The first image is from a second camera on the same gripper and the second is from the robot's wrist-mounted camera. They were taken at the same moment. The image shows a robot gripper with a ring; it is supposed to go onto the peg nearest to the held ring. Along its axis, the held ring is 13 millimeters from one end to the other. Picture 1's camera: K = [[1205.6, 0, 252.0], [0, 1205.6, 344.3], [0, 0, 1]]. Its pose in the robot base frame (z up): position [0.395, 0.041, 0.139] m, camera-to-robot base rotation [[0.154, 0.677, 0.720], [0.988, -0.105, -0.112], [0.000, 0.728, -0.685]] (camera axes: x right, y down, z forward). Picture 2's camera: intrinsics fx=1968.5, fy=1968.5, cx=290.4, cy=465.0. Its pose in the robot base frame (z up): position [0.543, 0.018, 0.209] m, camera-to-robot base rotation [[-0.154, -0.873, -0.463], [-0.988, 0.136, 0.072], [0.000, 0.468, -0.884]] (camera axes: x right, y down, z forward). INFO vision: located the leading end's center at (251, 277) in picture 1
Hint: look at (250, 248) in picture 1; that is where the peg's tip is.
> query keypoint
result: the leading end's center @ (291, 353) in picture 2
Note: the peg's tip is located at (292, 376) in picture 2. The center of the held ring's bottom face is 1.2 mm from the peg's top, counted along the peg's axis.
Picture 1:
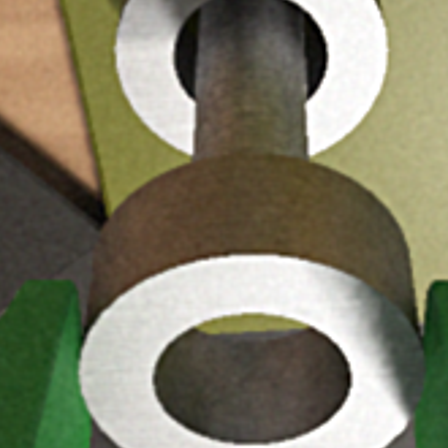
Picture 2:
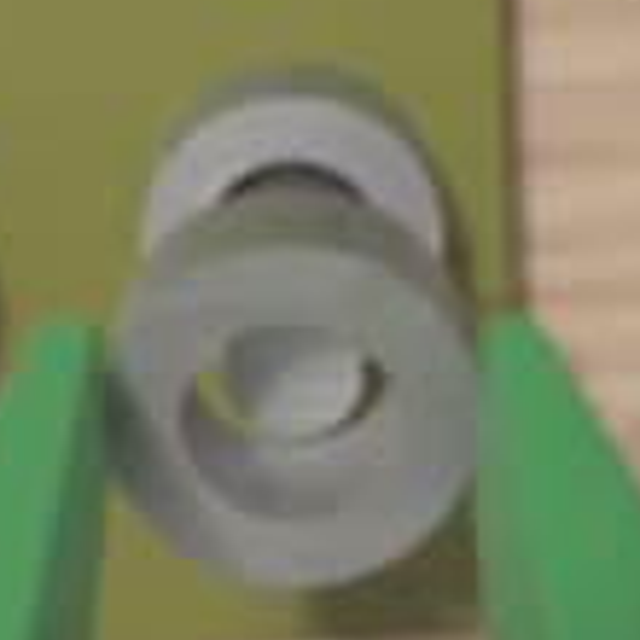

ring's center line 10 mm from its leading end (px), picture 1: (252, 354)
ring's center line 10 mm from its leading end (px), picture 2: (290, 405)
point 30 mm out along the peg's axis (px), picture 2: (293, 552)
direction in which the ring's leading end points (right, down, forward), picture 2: [0.01, -0.47, 0.88]
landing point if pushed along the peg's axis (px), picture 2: (291, 348)
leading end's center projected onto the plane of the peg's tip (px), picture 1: (251, 269)
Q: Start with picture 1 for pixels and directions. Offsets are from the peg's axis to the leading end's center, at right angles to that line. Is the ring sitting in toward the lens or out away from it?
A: out
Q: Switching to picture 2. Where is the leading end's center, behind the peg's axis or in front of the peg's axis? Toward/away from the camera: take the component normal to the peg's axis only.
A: in front
